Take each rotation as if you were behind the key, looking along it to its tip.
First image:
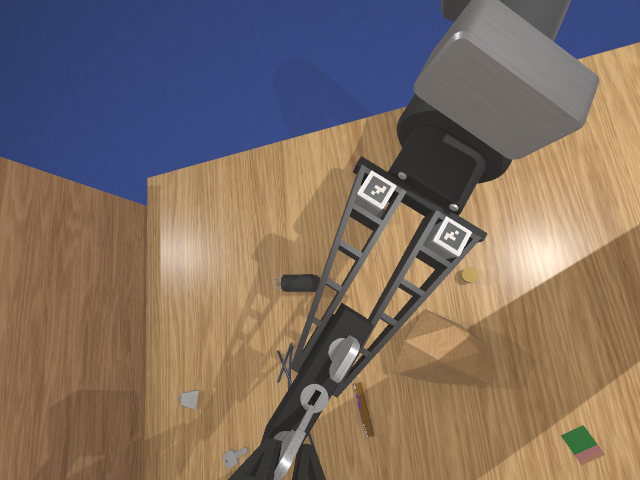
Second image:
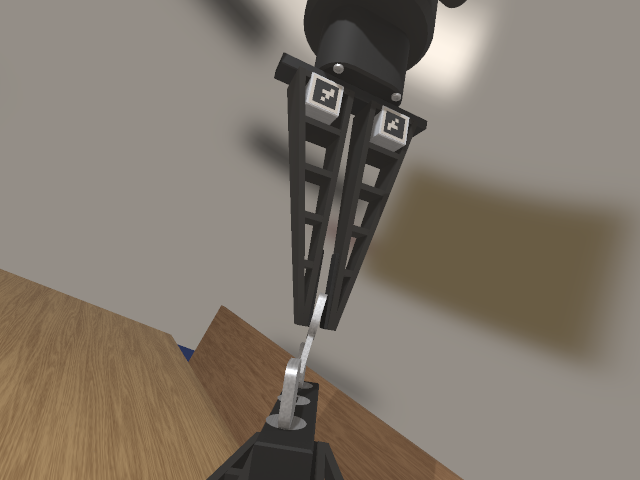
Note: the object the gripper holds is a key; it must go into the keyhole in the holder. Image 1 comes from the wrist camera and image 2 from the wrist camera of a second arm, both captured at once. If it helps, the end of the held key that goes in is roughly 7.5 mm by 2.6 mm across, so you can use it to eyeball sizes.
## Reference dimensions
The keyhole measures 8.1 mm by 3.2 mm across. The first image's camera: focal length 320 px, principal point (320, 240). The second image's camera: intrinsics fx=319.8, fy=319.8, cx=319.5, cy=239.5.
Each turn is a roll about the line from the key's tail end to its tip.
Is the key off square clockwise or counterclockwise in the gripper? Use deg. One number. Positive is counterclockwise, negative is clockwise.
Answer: -20
